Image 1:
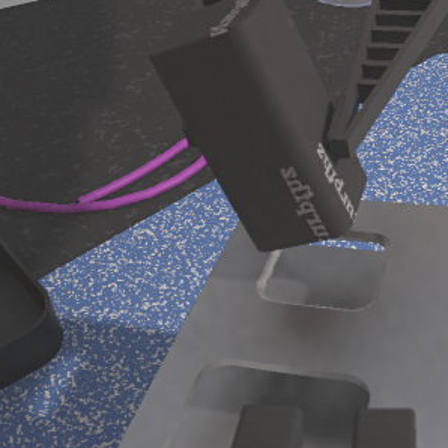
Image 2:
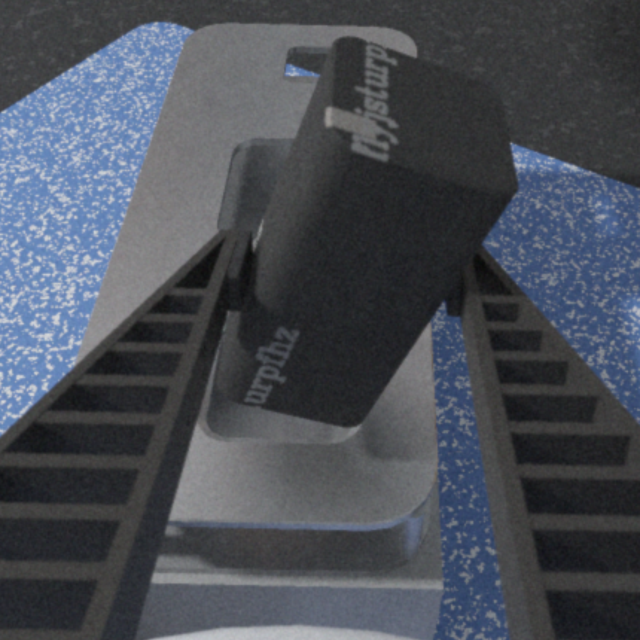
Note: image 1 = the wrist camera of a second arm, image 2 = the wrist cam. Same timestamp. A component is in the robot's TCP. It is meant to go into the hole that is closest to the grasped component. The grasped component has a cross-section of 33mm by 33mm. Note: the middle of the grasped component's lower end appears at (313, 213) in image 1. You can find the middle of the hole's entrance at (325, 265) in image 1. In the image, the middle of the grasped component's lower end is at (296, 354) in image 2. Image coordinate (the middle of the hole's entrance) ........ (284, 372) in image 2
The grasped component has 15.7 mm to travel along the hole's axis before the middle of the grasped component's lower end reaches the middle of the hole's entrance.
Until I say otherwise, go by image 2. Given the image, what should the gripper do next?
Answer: Tilt the component's upper end 20° left, pivoting on its tip. Move the component 3.1 mm left and 7.0 mm to the far side. Then guide it straight in.

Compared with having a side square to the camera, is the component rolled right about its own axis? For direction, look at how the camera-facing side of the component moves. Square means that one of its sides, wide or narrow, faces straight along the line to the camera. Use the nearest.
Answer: Yes

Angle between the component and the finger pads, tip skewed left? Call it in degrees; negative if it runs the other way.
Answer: 20
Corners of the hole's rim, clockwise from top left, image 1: (288, 228), (388, 237), (368, 308), (257, 295)
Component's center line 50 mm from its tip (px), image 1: (242, 77)
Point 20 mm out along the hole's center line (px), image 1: (320, 215)
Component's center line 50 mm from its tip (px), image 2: (380, 193)
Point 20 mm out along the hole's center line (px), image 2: (279, 319)
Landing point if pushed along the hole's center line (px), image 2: (299, 395)
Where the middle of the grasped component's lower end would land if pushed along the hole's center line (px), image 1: (317, 252)

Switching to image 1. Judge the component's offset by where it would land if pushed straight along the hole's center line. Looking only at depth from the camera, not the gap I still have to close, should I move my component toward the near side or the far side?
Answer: Toward the near side.

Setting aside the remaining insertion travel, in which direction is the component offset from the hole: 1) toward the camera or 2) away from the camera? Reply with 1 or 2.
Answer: 2

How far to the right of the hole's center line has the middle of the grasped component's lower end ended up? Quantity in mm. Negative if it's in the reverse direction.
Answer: -2.0

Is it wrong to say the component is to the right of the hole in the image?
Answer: Yes
